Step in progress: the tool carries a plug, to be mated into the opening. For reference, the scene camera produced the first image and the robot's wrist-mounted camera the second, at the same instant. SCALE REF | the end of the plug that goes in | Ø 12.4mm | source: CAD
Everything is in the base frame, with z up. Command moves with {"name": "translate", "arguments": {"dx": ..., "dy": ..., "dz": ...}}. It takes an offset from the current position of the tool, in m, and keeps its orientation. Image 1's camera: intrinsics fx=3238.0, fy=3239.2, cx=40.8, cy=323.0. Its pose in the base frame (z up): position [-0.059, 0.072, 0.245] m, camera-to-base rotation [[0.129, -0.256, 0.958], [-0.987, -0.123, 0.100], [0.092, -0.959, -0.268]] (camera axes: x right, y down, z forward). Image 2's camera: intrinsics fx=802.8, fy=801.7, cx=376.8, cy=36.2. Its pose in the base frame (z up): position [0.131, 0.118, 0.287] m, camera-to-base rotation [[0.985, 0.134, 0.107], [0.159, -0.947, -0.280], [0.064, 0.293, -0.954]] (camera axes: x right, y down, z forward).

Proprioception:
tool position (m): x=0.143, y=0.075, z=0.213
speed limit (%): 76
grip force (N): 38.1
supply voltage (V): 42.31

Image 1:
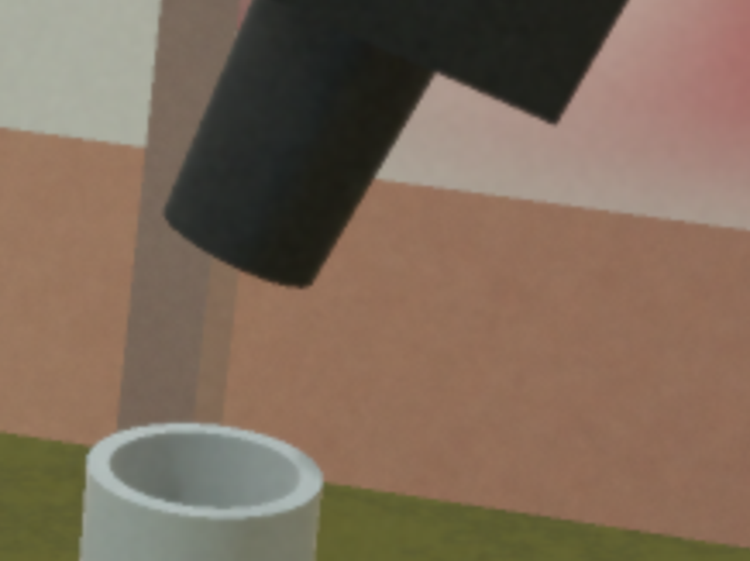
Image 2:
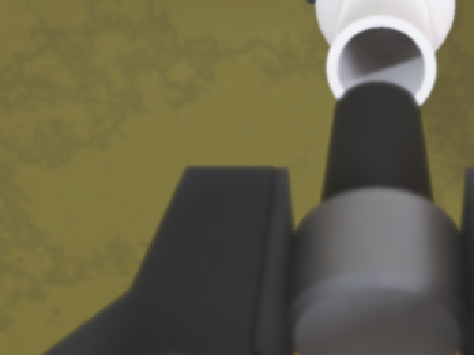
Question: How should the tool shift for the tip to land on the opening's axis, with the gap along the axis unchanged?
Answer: {"name": "translate", "arguments": {"dx": 0.000, "dy": 0.001, "dz": 0.000}}

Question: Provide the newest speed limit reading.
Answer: 76%

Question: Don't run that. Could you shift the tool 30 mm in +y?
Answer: {"name": "translate", "arguments": {"dx": 0.000, "dy": 0.030, "dz": 0.000}}
